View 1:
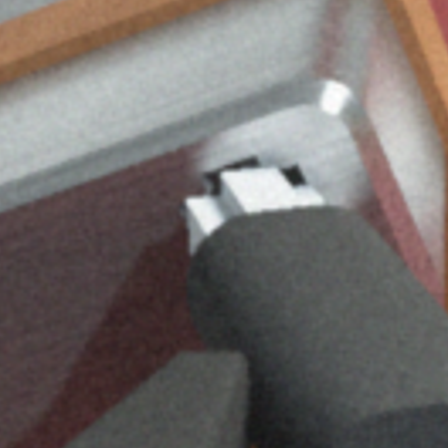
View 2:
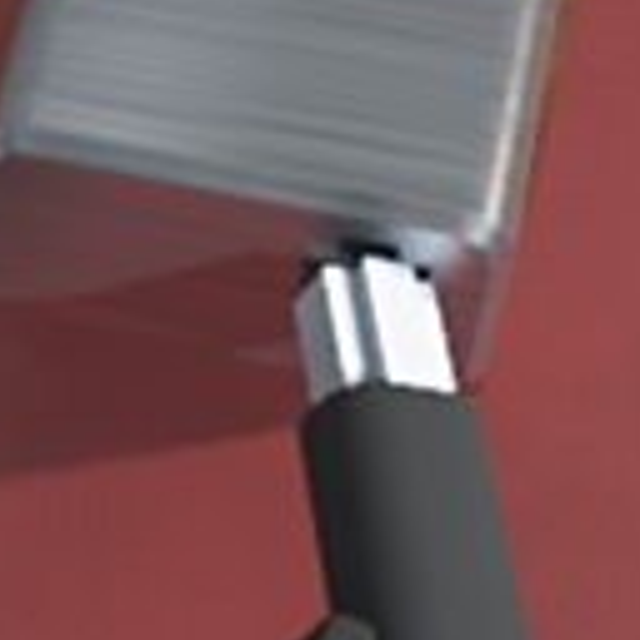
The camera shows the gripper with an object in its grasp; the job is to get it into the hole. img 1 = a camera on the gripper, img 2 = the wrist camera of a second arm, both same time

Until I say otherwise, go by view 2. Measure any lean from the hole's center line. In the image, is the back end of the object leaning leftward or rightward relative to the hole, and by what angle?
Rightward, 18.5°
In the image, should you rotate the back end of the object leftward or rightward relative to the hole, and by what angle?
Leftward, 18.5°
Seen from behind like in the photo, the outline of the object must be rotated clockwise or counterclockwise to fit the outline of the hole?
counterclockwise
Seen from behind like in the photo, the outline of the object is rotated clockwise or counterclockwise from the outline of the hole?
clockwise
